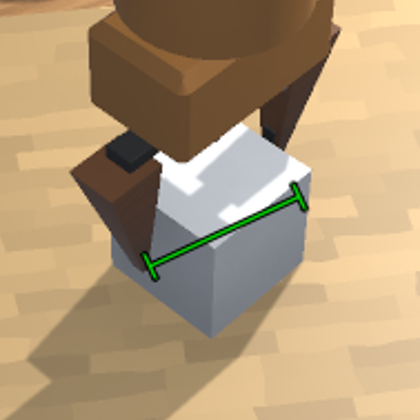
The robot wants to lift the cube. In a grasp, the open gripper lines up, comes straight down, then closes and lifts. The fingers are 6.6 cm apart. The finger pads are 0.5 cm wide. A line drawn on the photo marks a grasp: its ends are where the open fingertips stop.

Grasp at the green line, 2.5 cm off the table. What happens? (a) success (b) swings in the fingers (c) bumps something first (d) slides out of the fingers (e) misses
a
